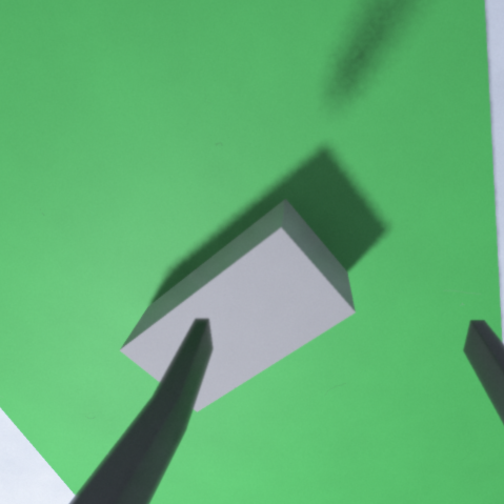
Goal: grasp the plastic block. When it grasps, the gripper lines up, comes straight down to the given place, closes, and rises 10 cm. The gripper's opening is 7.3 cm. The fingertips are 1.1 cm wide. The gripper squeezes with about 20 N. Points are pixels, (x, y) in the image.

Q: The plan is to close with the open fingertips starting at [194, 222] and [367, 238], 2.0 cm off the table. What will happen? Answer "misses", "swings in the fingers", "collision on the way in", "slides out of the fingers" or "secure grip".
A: slides out of the fingers
